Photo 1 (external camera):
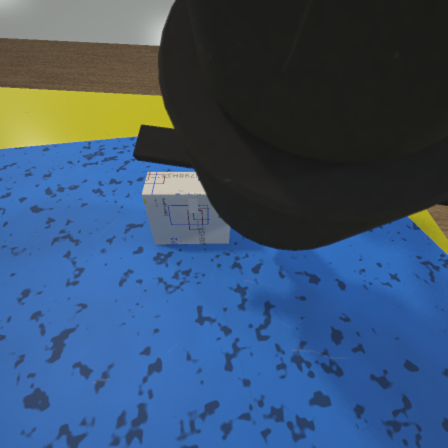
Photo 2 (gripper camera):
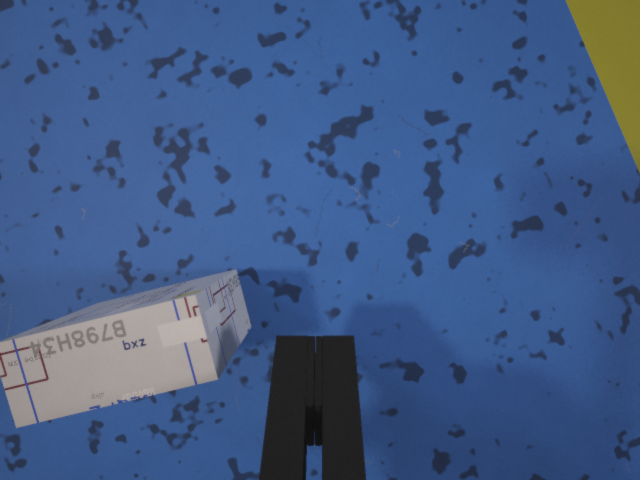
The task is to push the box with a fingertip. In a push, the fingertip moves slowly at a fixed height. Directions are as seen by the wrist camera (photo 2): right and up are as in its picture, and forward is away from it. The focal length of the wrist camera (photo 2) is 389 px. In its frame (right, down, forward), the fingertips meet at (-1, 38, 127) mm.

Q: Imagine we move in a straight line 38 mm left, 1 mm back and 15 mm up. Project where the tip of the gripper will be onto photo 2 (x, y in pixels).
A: (197, 312)

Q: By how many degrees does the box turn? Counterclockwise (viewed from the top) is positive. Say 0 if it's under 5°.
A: 9

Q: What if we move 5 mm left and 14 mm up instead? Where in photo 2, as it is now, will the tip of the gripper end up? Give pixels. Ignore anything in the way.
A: (298, 315)

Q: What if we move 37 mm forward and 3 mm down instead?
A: (316, 337)

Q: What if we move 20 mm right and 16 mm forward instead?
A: (370, 344)

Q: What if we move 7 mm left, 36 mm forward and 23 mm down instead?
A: (299, 386)

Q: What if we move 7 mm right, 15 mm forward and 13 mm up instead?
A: (335, 308)

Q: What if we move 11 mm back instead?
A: (315, 368)
